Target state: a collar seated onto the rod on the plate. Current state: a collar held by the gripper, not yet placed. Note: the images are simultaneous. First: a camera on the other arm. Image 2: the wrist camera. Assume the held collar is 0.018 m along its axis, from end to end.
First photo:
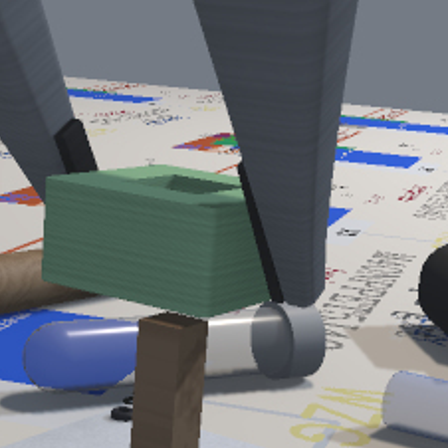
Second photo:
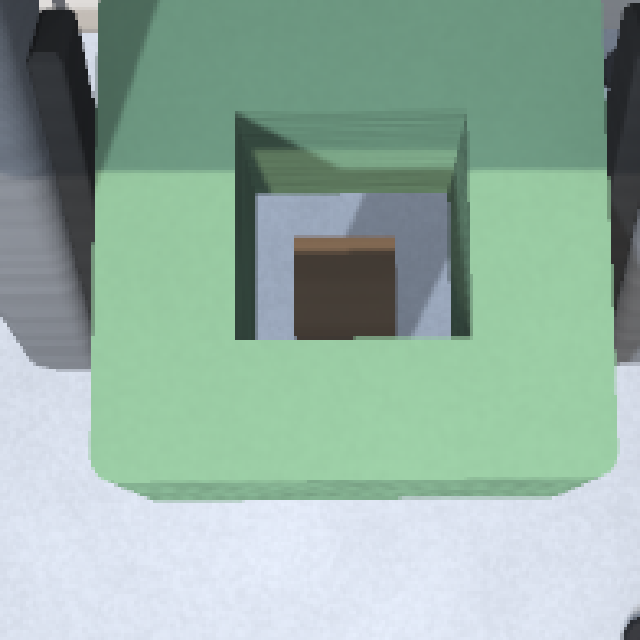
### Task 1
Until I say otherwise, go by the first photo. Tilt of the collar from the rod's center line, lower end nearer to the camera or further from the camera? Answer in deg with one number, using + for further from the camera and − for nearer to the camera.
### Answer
0
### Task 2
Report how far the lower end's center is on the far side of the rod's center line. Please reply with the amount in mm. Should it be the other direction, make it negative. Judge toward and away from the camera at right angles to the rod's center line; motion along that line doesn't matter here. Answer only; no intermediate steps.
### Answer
1.6
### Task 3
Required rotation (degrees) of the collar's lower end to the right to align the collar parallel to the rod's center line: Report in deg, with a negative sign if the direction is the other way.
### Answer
0
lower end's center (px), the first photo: (178, 284)
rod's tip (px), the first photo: (173, 319)
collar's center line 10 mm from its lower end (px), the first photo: (182, 227)
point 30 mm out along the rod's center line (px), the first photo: (186, 147)
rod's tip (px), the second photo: (345, 286)
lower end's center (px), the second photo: (352, 287)
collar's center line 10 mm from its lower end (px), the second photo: (352, 253)
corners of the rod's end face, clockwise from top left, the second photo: (294, 237), (395, 236), (396, 335), (294, 336)
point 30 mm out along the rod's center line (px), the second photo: (343, 168)
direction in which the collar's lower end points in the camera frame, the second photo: [-0.01, 0.13, 0.99]
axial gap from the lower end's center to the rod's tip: 6.0 mm
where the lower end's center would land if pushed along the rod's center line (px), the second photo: (352, 303)
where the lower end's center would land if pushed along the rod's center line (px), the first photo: (175, 317)
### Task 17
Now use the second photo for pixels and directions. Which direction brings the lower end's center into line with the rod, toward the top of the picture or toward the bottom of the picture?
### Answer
up
